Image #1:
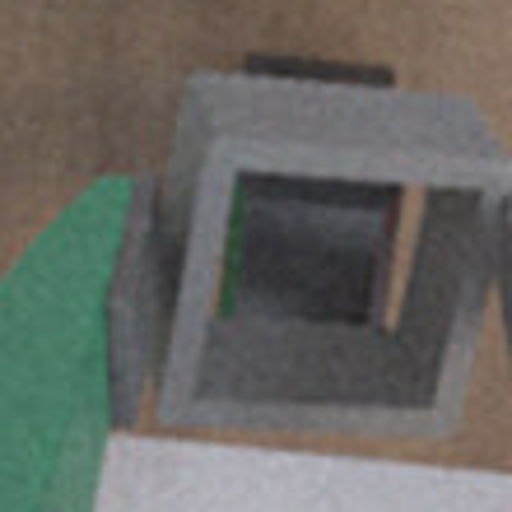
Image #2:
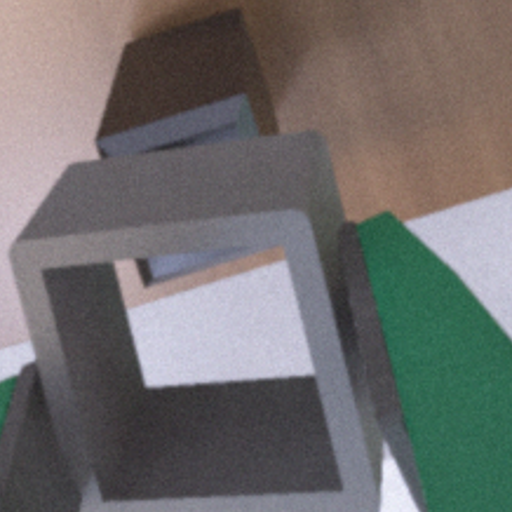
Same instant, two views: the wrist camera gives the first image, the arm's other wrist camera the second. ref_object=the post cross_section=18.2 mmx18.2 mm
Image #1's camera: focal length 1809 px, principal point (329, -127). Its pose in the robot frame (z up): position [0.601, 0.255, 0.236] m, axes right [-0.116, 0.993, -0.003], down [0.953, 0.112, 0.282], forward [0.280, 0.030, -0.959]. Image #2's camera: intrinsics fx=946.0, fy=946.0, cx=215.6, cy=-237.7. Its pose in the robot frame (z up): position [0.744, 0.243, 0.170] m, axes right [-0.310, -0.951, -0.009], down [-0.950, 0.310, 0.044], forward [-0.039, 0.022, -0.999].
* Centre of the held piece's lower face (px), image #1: (306, 217)
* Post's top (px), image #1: (308, 266)
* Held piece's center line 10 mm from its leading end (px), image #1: (327, 267)
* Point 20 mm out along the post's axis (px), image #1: (305, 369)
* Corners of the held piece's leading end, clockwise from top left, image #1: (186, 69), (476, 96), (416, 353), (137, 338)
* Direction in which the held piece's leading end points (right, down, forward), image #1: [-0.21, -0.30, 0.93]
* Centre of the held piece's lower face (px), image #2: (222, 276)
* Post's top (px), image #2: (193, 200)
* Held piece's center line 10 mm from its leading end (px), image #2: (201, 339)
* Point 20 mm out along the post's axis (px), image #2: (186, 310)
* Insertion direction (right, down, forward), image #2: [0.01, -0.04, 1.00]
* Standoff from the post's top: 3.4 mm
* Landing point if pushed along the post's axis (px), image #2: (222, 258)
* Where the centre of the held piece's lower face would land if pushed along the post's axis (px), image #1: (307, 202)
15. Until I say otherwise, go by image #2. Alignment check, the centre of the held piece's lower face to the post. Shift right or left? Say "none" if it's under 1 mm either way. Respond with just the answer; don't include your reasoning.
Left
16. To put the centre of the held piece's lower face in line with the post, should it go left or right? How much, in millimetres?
3.4 mm left
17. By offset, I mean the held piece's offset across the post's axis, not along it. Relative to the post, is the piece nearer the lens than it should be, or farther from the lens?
Farther
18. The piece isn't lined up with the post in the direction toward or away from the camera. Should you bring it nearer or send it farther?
Nearer
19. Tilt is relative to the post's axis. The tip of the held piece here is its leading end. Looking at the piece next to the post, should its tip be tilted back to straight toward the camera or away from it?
Its tip should be tilted back away from the camera.
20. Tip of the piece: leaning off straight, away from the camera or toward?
Toward
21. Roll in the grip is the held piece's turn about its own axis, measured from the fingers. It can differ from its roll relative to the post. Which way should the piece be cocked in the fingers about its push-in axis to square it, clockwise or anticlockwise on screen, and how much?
anticlockwise, 11°
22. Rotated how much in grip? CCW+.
-11°
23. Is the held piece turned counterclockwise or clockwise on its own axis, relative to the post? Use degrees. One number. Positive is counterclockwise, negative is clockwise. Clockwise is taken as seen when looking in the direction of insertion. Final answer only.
-4
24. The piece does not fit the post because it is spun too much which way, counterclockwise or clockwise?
clockwise
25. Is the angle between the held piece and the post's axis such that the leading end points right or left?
Right
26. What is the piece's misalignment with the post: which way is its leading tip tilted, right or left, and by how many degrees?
Right, 12 degrees
